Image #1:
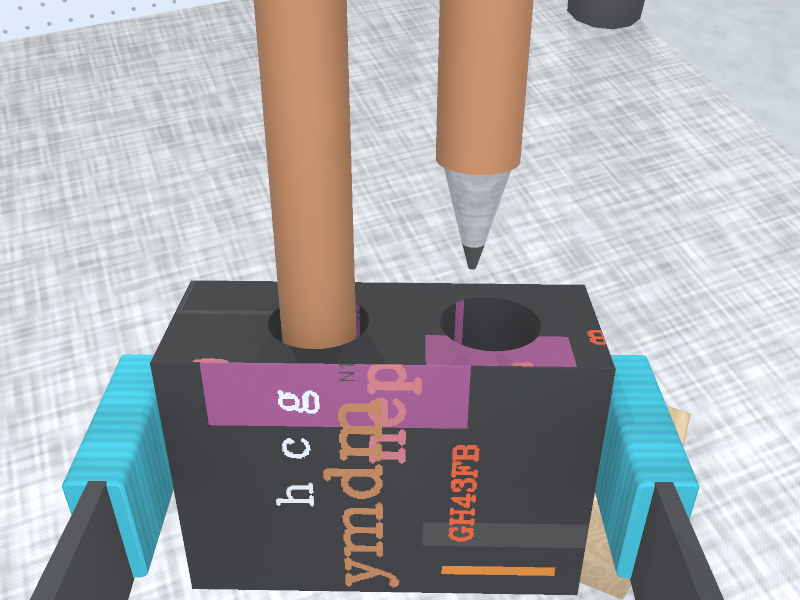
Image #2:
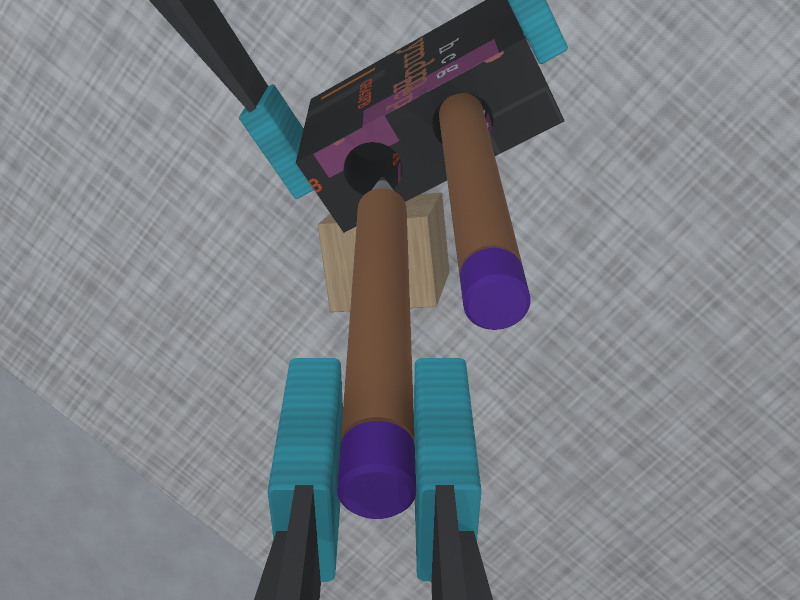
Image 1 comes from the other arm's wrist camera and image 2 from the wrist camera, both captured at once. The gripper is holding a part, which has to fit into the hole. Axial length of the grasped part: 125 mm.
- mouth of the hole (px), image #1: x=490, y=322
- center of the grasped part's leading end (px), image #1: x=472, y=267
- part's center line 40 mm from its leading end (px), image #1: x=484, y=33
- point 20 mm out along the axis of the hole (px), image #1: x=497, y=223
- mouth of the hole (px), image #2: x=373, y=169
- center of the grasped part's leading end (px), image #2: x=382, y=179
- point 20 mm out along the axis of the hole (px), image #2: x=371, y=198
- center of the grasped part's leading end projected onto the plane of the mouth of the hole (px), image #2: x=383, y=162
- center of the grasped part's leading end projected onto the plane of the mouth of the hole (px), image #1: x=469, y=324
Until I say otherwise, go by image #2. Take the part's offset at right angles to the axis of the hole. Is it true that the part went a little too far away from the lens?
No
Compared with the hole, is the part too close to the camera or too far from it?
Too close
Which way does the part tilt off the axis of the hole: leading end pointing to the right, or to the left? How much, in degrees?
0°
